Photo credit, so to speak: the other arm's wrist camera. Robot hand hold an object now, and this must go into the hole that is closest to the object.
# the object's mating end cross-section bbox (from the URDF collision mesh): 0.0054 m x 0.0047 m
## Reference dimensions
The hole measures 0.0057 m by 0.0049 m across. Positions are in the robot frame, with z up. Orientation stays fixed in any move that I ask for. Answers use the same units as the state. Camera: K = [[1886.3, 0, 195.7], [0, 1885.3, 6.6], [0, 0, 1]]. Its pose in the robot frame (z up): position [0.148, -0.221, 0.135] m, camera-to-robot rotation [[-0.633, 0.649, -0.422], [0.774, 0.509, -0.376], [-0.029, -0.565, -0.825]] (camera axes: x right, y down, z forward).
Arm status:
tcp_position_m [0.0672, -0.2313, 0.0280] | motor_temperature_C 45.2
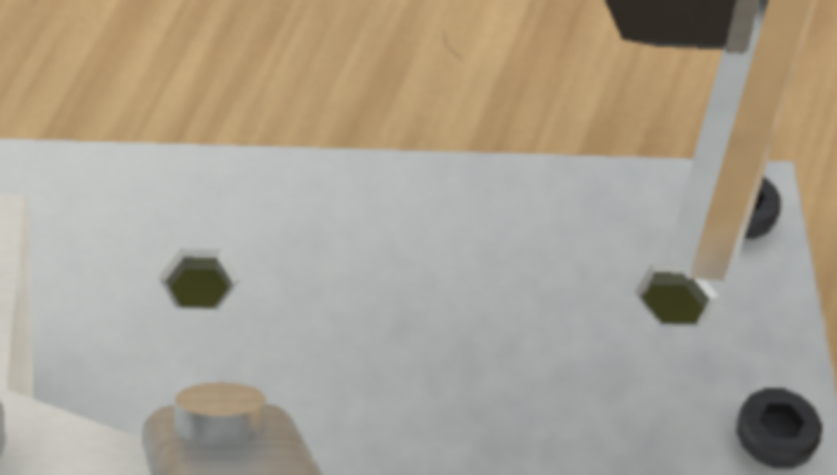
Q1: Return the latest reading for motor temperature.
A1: 45.2 C

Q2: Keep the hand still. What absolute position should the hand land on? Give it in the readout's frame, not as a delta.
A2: [0.0672, -0.2313, 0.0280]

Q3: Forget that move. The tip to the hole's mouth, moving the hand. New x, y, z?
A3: [0.0659, -0.2323, 0.0183]
